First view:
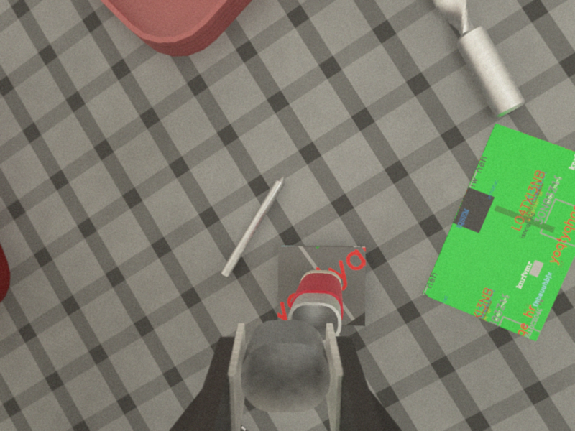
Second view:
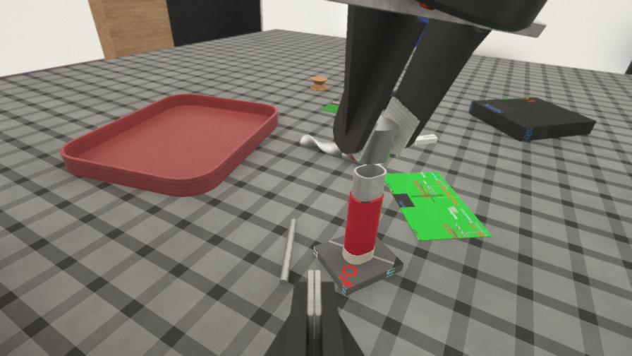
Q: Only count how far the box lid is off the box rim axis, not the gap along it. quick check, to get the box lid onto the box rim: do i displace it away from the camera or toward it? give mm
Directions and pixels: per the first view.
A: toward the camera, 6 mm
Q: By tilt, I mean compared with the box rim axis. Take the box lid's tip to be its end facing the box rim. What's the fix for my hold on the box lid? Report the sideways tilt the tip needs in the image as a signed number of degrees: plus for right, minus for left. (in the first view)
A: 8°
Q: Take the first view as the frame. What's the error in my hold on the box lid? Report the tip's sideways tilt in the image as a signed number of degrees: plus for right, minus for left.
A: -8°
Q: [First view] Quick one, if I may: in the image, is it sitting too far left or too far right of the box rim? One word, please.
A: left
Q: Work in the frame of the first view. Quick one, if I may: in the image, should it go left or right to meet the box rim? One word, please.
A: right
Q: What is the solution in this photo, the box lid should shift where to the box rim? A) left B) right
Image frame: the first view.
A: B
